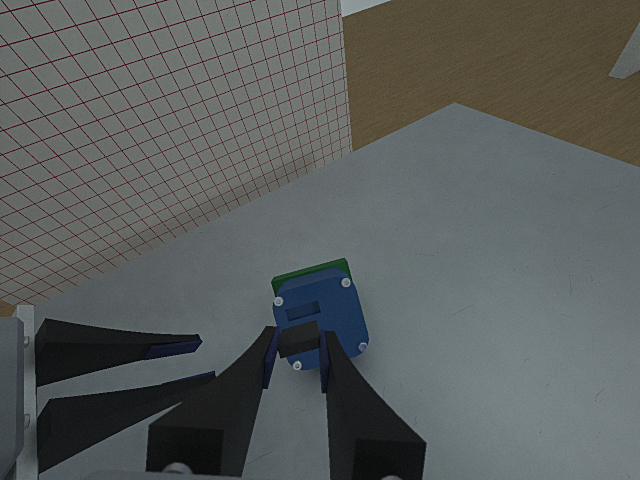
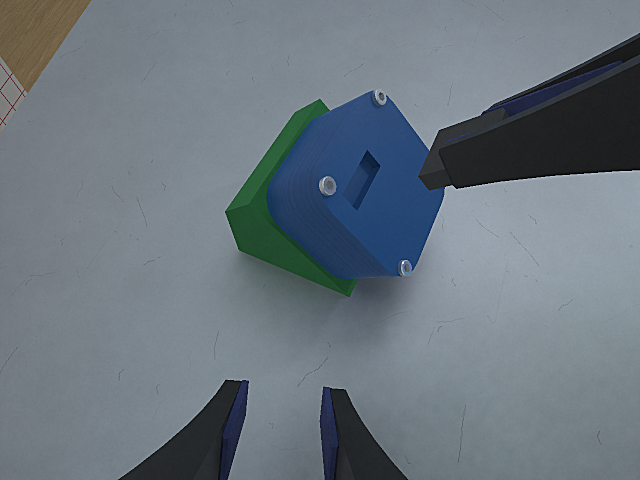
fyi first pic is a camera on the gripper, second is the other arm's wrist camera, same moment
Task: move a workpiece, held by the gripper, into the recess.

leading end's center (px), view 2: [432, 160]
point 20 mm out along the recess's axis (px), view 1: [302, 323]
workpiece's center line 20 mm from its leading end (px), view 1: [299, 347]
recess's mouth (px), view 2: [362, 179]
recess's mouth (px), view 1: [303, 311]
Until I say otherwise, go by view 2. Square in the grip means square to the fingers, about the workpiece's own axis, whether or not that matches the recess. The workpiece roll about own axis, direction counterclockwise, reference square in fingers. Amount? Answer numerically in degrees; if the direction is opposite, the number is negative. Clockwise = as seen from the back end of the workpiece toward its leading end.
21
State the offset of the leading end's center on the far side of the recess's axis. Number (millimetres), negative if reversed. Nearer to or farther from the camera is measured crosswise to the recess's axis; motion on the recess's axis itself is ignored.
-1
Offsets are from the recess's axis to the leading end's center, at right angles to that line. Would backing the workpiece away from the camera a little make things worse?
No
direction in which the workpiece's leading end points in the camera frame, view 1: [-0.04, -0.07, 1.00]
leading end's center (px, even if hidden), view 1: [300, 329]
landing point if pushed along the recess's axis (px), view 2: [360, 180]
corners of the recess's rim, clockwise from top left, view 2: [367, 149], [380, 165], [357, 211], [342, 194]
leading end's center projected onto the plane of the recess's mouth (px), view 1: [301, 310]
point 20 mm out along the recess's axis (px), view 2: [409, 166]
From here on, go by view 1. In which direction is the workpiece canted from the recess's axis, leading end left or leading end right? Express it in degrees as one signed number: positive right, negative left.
0
